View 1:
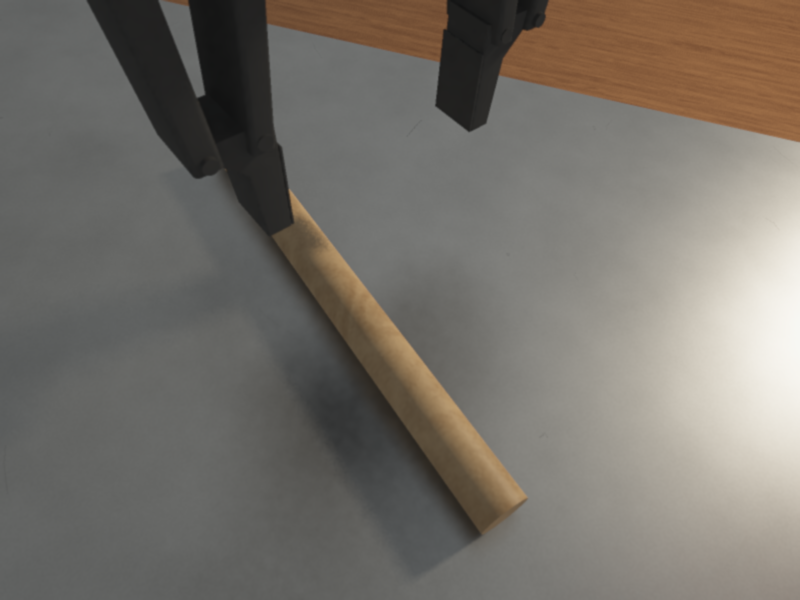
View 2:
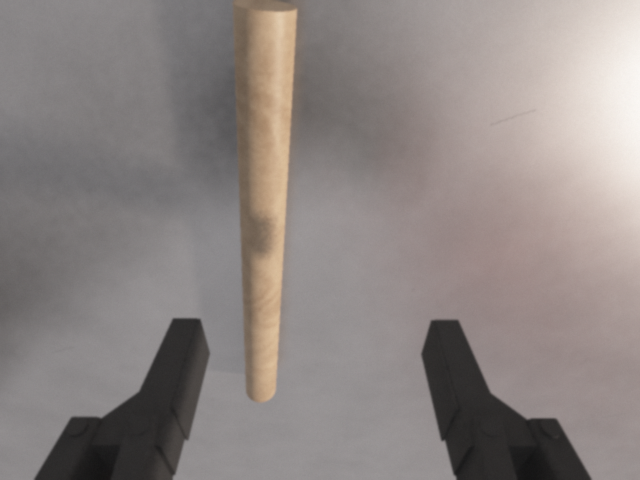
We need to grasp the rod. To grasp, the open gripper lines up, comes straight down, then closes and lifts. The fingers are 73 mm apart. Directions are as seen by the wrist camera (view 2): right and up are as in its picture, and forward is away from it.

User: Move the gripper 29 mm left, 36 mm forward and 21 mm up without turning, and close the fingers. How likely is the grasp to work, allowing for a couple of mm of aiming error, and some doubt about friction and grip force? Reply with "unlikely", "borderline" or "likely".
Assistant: borderline
